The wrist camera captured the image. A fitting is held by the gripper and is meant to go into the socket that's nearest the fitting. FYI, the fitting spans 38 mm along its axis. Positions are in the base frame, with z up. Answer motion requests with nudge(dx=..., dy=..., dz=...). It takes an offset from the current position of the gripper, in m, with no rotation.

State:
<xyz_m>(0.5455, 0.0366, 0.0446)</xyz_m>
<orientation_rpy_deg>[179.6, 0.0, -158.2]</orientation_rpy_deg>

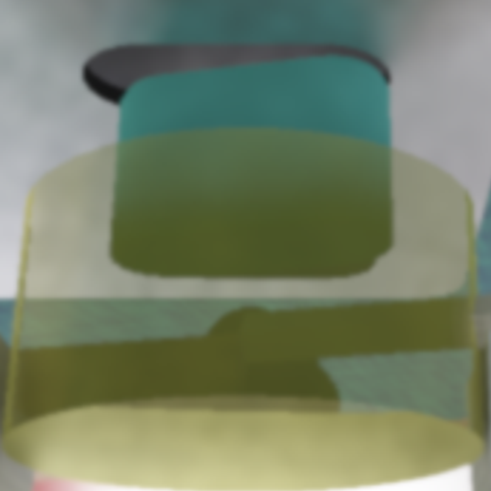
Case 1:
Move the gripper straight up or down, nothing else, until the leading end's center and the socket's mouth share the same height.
nudge(dx=0.0000, dy=0.0000, dz=-0.0002)
